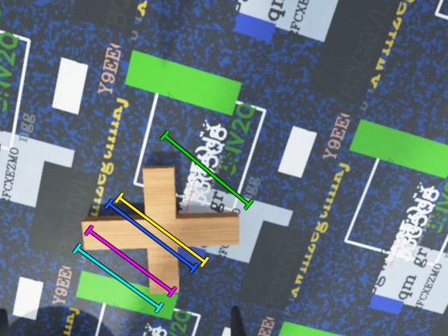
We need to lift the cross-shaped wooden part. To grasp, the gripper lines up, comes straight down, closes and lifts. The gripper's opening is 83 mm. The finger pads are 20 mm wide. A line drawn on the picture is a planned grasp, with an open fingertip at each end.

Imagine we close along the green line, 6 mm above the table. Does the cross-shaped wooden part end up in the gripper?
No
